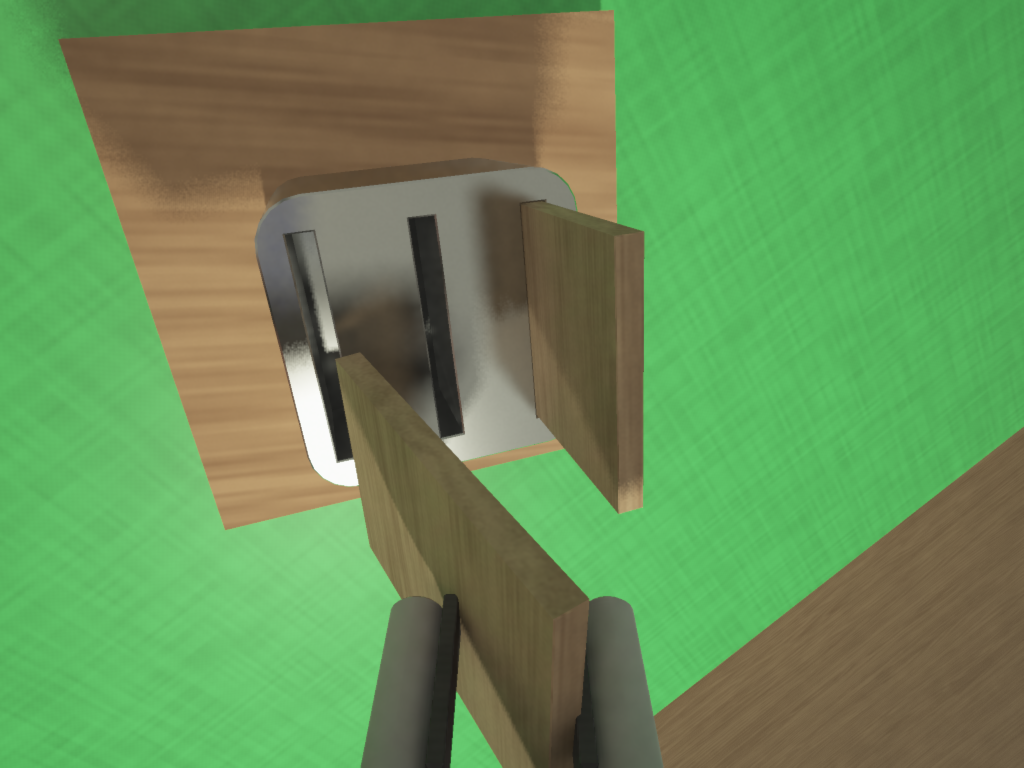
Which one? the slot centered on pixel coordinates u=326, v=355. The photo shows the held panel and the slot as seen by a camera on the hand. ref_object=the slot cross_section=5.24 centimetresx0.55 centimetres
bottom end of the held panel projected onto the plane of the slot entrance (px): (362, 444)
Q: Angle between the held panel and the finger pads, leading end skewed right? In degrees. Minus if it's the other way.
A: -33
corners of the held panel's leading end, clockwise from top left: (334, 358), (359, 351), (389, 537), (369, 546)
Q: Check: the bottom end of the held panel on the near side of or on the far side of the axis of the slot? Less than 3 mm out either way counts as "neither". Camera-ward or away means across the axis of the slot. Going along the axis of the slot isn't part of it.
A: far side
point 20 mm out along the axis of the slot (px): (330, 390)
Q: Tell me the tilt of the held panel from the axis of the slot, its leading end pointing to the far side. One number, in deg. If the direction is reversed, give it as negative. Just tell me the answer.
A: -7
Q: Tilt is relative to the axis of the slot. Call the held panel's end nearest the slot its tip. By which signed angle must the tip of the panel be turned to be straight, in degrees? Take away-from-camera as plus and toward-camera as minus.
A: +7°
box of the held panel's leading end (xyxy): [334, 351, 389, 546]
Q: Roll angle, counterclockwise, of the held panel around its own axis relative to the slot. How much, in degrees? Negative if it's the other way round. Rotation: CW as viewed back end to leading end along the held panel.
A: -1
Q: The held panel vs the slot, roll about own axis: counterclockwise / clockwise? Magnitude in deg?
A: 1° clockwise
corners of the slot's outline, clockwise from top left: (284, 235), (313, 231), (361, 456), (337, 461)
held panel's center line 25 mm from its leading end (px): (411, 523)
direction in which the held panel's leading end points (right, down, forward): [-0.54, -0.42, 0.73]
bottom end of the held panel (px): (364, 457)
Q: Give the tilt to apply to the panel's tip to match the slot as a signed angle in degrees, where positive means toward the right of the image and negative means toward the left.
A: +15°
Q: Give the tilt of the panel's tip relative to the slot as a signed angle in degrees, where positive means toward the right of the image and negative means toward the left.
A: -15°
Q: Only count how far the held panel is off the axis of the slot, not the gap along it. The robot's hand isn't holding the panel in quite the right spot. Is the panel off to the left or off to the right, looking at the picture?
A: It's off to the right.
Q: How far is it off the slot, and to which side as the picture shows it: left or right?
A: 5 mm to the right
